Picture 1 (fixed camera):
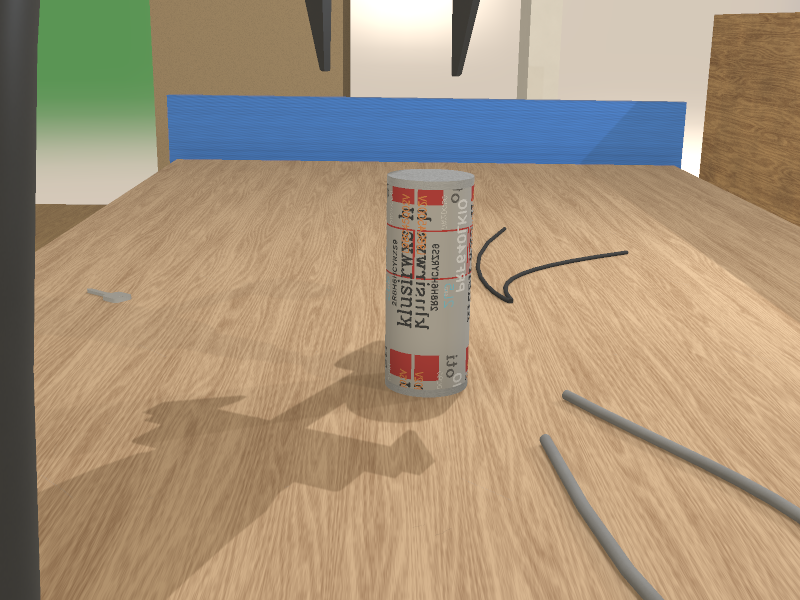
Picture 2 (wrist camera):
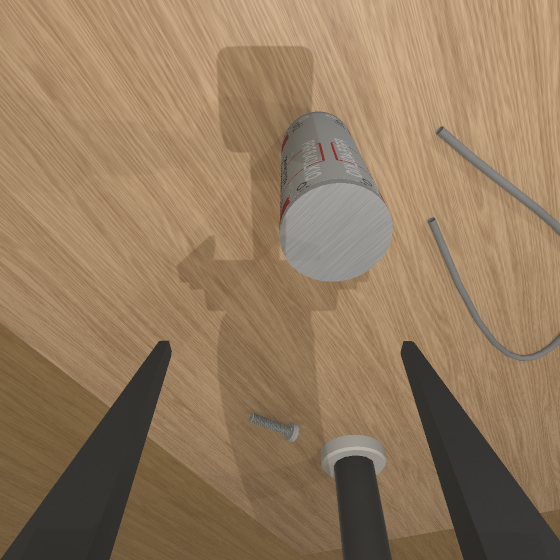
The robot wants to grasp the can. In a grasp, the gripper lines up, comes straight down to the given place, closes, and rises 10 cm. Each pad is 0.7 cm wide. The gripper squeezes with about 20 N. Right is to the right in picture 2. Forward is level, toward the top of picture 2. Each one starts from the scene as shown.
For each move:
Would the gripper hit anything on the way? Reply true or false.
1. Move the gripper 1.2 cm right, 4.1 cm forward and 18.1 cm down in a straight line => true
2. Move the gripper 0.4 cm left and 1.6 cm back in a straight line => false
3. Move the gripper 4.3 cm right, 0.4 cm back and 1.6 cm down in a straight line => false
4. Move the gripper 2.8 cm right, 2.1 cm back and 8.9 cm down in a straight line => false
